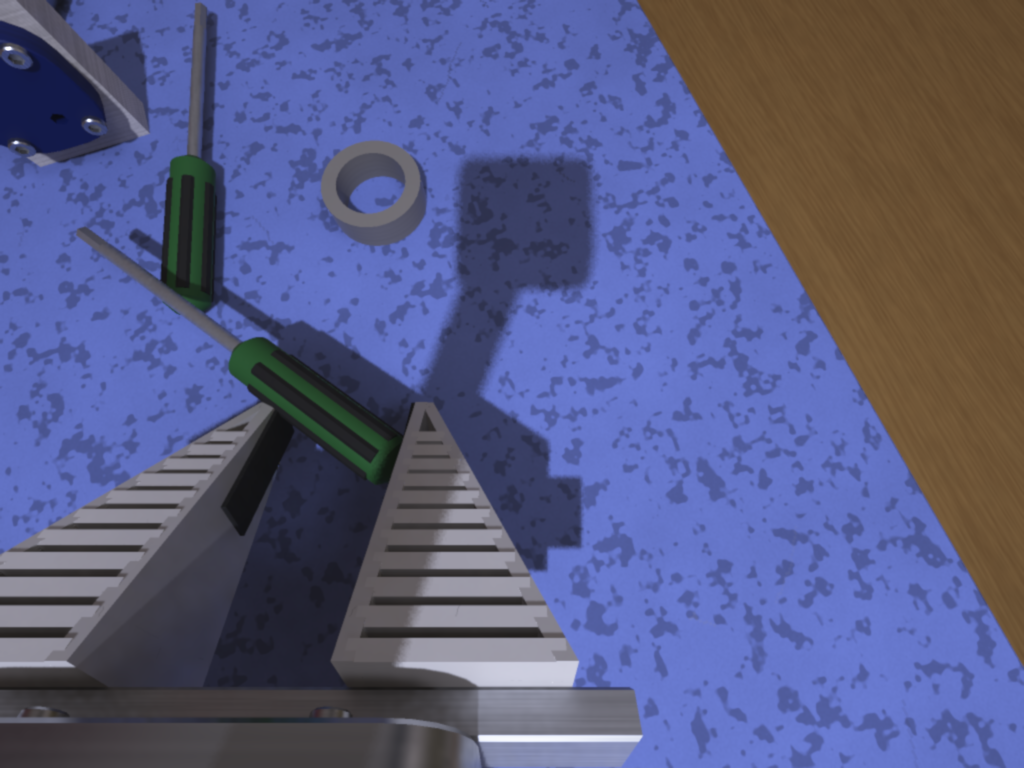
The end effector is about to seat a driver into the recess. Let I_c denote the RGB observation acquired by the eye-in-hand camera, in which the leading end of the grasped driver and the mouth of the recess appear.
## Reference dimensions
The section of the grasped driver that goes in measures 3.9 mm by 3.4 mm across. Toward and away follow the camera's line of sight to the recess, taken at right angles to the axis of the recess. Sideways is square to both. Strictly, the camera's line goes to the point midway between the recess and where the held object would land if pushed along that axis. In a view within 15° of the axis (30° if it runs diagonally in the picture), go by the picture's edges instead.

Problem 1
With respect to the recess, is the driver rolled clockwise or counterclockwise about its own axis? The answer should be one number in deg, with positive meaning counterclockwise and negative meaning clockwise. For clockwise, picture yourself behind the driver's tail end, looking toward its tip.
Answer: 0
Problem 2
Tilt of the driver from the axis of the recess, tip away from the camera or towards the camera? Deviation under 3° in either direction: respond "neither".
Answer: Away
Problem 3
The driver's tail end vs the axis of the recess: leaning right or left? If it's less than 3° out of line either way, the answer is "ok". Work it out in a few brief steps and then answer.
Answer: Tip at (83, 232)
50 mm back along its center line: (206, 324)
If it were straight, that would be at (112, 397)
The difference has a component of 99.8 px right
At about 4.87 px/mm, that's 99.8 / 4.87 = 20.5 mm
Its tail end leans asin(20.5 / 50) = 24° that way, so its tip points left
=> Right
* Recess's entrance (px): (59, 119)
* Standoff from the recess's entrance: 39.9 mm
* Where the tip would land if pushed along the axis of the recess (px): (63, 119)
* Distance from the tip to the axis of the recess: 0.8 mm
